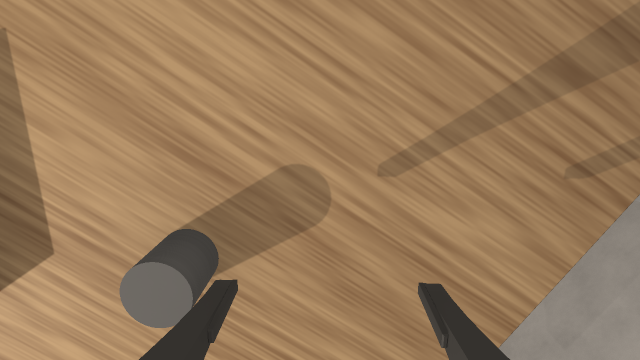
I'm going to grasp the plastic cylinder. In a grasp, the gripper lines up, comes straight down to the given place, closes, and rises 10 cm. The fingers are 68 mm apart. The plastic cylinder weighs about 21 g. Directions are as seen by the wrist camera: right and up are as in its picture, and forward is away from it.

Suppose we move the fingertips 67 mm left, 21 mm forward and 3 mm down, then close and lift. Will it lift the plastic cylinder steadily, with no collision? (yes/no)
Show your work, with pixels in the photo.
Open fingertips: [96, 277] and [251, 280]
Their height above the table: 21 mm
Way in: clear.
The fingers overlap it by 14 mm from their tips.
Width at the pads: 28 mm
Once gripped, the pads press on it head-on.
Weight: about 21 g
Center of mass: [174, 274], 0 mm horizontally from the middle of where it's gripped
The pads can hold that.
Answer: yes

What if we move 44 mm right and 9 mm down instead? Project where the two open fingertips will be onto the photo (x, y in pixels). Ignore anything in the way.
[352, 308] and [533, 312]

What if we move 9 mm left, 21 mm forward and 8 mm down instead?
[228, 289] and [384, 291]

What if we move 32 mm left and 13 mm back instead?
[137, 295] and [334, 298]

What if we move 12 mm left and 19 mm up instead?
[205, 234] and [384, 236]

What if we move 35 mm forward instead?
[254, 263] and [398, 265]
